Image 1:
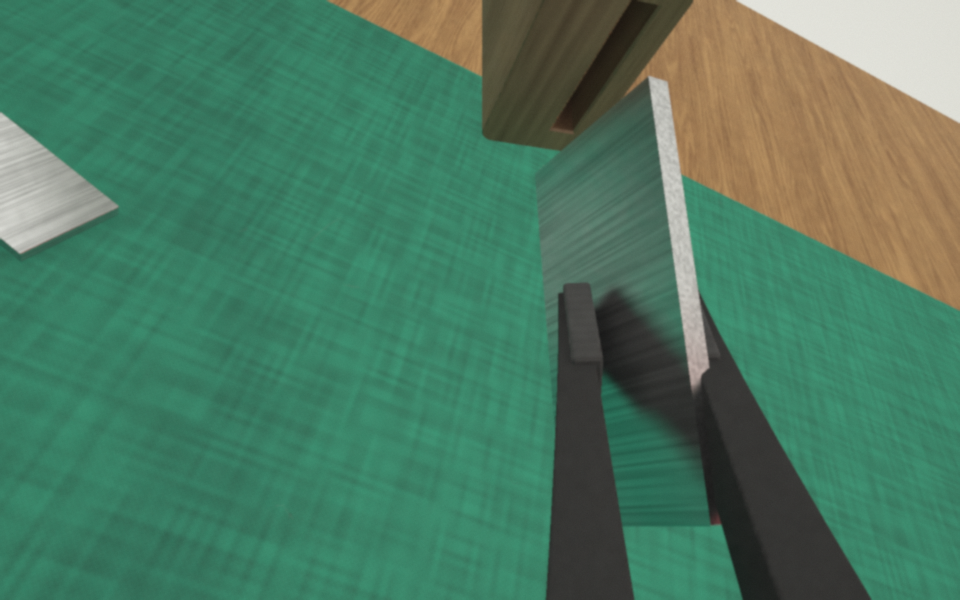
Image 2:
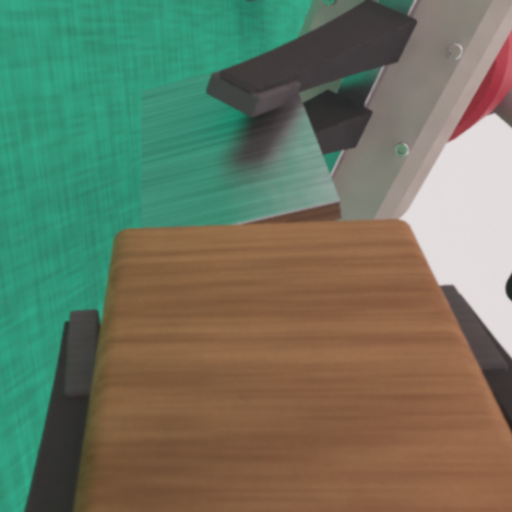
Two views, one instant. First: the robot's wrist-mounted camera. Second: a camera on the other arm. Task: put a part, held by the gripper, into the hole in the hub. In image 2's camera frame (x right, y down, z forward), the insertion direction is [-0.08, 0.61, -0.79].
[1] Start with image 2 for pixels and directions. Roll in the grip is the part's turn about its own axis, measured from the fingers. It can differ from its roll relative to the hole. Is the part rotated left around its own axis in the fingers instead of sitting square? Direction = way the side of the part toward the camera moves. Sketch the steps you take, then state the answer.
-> Across its leading end, its midline runs from (143, 254) to (341, 209)
Square in the fingers, that would run from (144, 210) to (331, 254)
So it's rolled about 31° left
=> yes
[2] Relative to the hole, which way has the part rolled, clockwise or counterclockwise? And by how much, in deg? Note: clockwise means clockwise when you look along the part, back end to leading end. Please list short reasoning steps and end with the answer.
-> Across its leading end, its midline runs from (143, 254) to (341, 209)
Matched to the hole, that would run from (140, 238) to (341, 227)
So it's rolled about 12° clockwise
=> clockwise, 12°
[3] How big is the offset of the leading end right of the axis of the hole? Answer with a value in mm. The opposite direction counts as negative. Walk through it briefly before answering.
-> Leading end at (239, 232), hole at (265, 261)
Gap along the axis ≈ 11.0 mm
Pushed straight in, it lands at (243, 261)
Its miss has a component of 22.6 px left
Scale that way ≈ 5.28 px/mm
Offset = 22.6 / 5.28 = 4.3 mm
=> -4.3
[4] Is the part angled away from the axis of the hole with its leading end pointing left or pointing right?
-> right
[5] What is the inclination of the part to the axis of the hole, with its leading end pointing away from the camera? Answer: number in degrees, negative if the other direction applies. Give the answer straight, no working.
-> 4
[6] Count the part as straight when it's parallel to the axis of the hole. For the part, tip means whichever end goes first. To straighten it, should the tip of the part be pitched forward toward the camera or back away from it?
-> The tip should be pitched forward toward the camera.
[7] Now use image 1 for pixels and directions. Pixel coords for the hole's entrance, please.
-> (598, 76)
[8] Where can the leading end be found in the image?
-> (593, 131)
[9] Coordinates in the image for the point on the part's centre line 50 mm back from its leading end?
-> (618, 363)
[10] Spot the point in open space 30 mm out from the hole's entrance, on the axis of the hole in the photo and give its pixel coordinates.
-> (607, 202)
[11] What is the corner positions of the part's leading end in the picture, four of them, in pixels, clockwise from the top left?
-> (534, 172), (648, 75), (667, 80), (550, 176)
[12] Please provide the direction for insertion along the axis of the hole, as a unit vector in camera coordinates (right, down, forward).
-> [0.00, -0.94, 0.34]
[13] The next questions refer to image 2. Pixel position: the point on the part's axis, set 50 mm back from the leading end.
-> (220, 125)
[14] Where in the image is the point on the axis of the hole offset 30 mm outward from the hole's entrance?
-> (254, 190)
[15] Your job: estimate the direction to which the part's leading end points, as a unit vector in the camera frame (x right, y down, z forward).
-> [-0.03, 0.65, -0.76]
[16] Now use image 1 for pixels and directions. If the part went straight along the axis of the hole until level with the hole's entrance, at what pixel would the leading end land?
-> (590, 88)
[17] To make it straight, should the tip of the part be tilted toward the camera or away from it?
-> The tip should be tilted 4° away from the camera.
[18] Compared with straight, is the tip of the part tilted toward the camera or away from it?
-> The tip is tilted 4° toward the camera.
